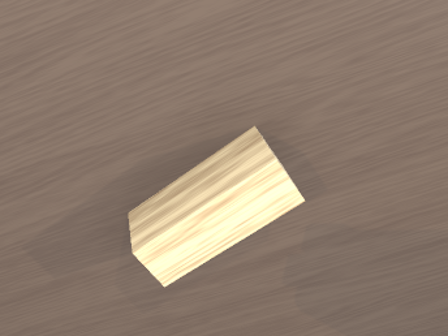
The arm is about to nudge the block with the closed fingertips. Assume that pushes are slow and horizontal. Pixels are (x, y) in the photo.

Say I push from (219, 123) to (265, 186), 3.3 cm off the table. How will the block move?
It slides, and turns clockwise by about 30° (seen from above).
